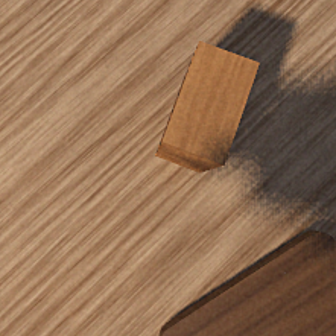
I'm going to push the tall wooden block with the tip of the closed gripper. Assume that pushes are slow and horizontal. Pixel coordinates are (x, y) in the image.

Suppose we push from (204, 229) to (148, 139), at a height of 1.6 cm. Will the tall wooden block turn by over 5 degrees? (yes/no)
yes
